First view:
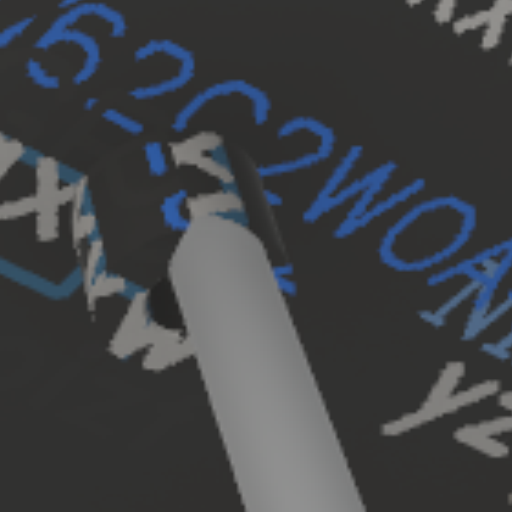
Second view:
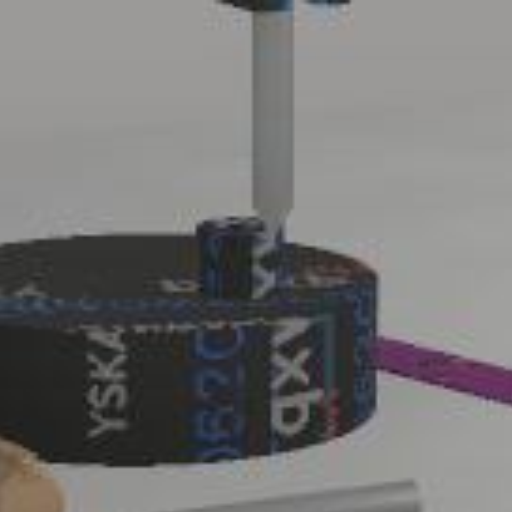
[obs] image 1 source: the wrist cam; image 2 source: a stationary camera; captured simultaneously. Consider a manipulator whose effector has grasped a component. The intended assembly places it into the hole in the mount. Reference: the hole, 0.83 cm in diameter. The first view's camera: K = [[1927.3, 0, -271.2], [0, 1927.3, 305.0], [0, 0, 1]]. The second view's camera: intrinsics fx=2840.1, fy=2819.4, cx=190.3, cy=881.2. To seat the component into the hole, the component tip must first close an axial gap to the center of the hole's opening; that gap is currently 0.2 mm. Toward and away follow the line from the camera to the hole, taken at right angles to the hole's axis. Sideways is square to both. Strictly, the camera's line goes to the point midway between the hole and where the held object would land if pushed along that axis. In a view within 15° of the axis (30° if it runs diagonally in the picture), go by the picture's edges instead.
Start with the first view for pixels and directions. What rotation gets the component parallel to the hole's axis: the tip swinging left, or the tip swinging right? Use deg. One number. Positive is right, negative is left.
2

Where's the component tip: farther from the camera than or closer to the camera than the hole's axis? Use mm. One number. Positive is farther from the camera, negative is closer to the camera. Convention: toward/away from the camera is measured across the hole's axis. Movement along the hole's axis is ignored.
-8.9

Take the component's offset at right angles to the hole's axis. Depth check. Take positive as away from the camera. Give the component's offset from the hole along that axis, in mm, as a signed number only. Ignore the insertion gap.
-8.9
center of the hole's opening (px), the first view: (192,301)
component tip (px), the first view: (203,225)
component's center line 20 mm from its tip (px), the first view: (261,389)
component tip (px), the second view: (273,230)
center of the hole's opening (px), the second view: (240,225)
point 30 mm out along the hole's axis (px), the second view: (240,75)
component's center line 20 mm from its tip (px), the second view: (273,130)
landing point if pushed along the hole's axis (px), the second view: (273,231)
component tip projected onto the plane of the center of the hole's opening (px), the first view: (203,224)
